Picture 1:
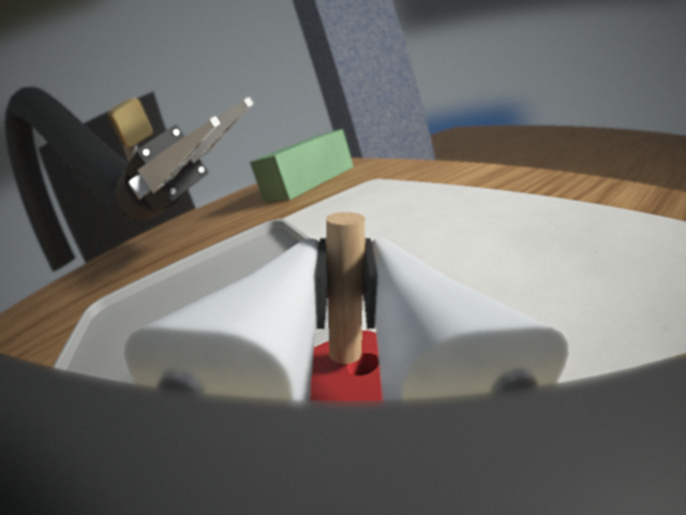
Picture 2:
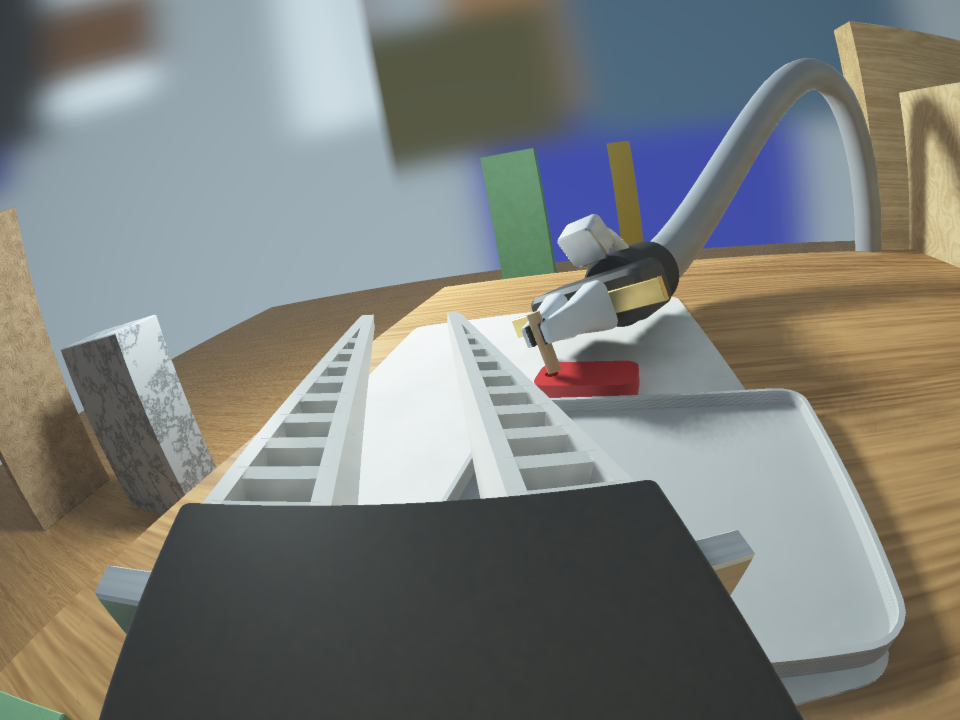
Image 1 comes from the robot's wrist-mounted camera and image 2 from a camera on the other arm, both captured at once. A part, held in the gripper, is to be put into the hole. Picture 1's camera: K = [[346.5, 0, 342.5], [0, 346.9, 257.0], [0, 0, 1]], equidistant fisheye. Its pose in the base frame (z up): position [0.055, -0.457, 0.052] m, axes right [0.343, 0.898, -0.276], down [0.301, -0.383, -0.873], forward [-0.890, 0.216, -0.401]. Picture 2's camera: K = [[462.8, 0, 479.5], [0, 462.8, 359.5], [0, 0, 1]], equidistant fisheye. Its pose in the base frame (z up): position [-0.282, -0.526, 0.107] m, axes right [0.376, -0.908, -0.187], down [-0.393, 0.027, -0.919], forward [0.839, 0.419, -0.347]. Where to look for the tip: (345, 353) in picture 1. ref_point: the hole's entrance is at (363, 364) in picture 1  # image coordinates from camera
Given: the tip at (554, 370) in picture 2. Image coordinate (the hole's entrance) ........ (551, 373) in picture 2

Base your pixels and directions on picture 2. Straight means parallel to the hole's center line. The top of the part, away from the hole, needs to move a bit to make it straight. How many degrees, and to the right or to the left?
12.1° to the right
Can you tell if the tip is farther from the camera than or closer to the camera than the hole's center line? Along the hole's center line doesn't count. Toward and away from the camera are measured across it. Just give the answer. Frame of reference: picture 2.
Closer
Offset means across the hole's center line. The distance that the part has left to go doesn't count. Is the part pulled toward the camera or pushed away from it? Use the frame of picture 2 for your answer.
pulled
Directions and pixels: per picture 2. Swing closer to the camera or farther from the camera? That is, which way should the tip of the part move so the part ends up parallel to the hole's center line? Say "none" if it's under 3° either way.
Farther
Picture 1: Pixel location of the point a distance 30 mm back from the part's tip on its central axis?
(345, 256)
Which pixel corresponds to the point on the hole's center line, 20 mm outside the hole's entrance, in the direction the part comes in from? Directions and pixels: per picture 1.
(343, 307)
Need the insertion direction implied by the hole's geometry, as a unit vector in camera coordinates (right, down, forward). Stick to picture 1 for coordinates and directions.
[0.28, 0.87, 0.40]
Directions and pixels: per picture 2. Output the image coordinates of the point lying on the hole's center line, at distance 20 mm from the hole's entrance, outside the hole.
(547, 345)
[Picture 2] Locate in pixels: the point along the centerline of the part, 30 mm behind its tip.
(538, 327)
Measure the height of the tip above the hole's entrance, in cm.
0.4 cm
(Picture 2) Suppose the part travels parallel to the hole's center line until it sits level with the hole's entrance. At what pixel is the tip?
(555, 376)
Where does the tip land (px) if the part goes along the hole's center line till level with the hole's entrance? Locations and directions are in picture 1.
(348, 362)
